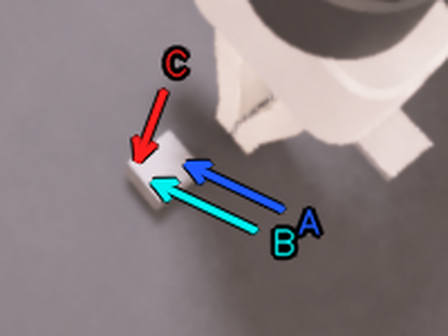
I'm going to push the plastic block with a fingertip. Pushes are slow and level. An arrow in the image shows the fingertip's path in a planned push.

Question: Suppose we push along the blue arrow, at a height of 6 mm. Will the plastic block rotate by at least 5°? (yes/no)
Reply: yes
